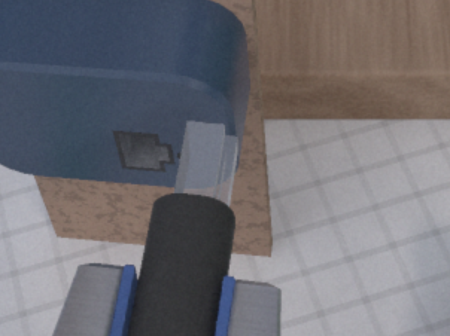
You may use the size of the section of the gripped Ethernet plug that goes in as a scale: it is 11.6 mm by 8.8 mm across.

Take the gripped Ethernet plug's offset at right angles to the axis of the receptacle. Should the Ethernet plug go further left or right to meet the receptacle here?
left
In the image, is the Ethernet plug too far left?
No
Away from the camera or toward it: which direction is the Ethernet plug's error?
Toward the camera.
